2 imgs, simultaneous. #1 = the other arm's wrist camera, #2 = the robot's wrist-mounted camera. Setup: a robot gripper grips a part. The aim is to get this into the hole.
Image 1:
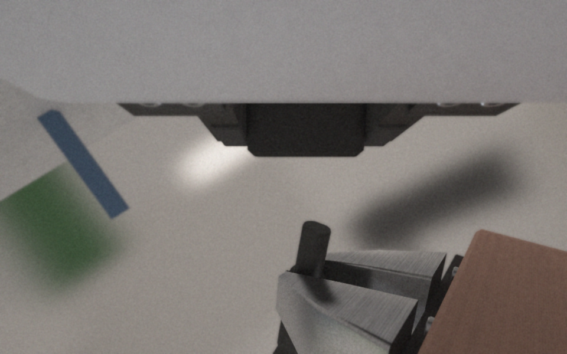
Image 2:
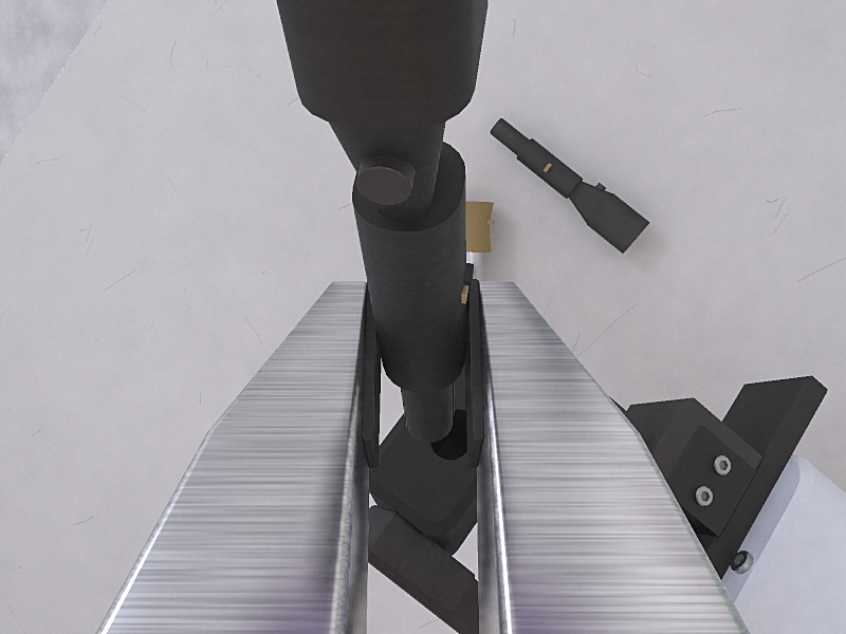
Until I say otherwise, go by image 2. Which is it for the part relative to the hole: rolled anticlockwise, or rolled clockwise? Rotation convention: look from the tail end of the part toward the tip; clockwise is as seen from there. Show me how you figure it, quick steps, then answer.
Across its tip, its midline runs from (408, 411) to (452, 416)
Matched to the hole, that would run from (413, 402) to (448, 425)
So it's rolled about 29° anticlockwise
=> anticlockwise
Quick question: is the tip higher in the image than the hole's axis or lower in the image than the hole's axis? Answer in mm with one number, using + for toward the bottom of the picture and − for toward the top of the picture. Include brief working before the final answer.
Tip at (430, 414), hole at (454, 433)
Gap along the axis ≈ 26.7 mm
Pushed straight in, it lands at (436, 452)
Its miss has a component of 18.7 px toward the bottom of the picture
Scale that way ≈ 5.04 px/mm
Offset = 18.7 / 5.04 = 3.7 mm
=> 3.7
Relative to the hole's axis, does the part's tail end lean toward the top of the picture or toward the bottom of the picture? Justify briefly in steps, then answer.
Tip at (430, 414)
50 mm back along its center line: (411, 211)
If it were straight, that would be at (412, 280)
The difference has a component of 71.9 px toward the top of the picture
At about 8.2 px/mm, that's 71.9 / 8.2 = 8.8 mm
Its tail end leans asin(8.8 / 50) = 10° that way, so its tip points toward the bottom of the picture
=> up
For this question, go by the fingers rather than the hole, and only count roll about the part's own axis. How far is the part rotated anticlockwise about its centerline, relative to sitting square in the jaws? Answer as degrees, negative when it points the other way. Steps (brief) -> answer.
Across its tip, its midline runs from (408, 411) to (452, 416)
Square in the fingers, that would run from (408, 414) to (453, 413)
So it's rolled about 8° clockwise
=> -8
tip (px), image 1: (317, 226)
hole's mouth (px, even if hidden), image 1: (303, 152)
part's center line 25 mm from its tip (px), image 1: (305, 284)
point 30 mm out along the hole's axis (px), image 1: (302, 236)
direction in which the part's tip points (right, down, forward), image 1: [0.14, -0.93, -0.35]
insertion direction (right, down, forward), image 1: [0.00, -0.97, -0.25]
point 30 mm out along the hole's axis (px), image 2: (452, 385)
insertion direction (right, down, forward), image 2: [0.05, 0.39, 0.92]
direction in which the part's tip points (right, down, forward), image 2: [0.05, 0.55, 0.83]
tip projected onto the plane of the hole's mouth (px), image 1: (319, 152)
